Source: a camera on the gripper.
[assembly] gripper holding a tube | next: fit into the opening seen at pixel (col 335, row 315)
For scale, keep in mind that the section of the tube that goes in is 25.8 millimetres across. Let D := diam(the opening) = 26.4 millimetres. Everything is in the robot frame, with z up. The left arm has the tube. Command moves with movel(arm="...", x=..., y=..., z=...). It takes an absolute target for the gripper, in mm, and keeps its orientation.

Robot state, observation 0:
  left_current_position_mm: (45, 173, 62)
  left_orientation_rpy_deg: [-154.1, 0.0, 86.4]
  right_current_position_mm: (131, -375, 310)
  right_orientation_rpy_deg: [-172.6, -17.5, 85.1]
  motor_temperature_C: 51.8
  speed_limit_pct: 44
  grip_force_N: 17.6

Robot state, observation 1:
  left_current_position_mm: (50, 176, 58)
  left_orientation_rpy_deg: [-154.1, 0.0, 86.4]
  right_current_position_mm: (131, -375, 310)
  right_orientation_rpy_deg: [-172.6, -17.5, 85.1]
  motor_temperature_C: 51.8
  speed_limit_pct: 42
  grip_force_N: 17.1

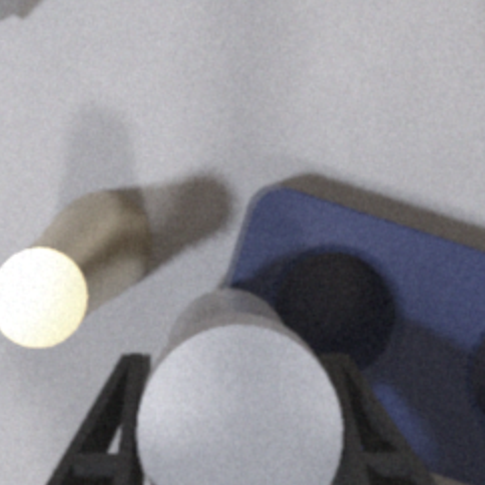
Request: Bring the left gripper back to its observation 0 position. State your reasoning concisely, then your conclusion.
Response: Now at (50, 176, 58)
Move by (-5, -3, 4)
x: 50 - 5 = 45
y: 176 - 3 = 173
z: 58 + 4 = 62
So: movel(arm="left", x=45, y=173, z=62)
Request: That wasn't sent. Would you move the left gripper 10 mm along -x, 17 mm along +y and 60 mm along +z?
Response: movel(arm="left", x=40, y=193, z=118)
